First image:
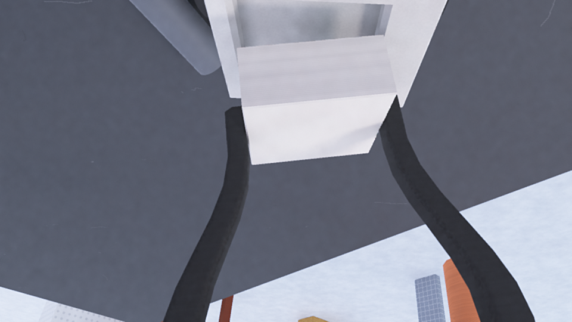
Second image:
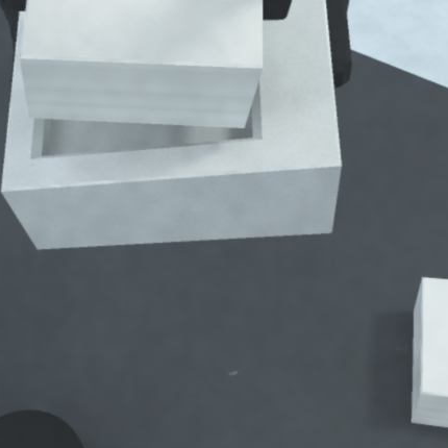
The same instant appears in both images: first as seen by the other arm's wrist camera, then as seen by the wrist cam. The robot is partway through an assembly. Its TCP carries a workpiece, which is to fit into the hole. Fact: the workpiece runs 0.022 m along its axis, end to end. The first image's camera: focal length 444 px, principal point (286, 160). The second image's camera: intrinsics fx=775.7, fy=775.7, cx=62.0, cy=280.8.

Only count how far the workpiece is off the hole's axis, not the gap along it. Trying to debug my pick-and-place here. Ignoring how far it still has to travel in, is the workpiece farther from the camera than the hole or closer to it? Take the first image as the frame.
Farther

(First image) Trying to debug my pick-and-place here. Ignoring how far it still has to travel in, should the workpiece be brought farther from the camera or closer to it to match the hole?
Closer

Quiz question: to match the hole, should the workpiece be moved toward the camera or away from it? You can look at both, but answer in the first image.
Toward it

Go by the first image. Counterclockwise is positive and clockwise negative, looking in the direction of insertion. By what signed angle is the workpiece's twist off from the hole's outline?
-2°

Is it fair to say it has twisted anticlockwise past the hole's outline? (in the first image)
No

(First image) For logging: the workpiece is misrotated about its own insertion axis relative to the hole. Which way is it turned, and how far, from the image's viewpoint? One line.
clockwise 2 degrees

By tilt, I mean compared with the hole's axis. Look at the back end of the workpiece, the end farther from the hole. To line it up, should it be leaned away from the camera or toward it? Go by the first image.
Toward it

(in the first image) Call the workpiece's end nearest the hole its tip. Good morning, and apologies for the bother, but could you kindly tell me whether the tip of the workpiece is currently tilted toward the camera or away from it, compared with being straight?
Toward

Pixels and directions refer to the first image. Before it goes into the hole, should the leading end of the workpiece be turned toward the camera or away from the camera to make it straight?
away

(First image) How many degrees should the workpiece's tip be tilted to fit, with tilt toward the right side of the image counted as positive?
11°

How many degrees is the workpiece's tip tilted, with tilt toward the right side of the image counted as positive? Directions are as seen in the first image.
-11°

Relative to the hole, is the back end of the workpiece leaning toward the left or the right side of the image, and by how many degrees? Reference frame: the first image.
Toward the right side, 11 degrees

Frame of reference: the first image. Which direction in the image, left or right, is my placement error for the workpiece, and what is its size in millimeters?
Right, 0.9 mm

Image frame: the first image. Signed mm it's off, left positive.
-0.9 mm
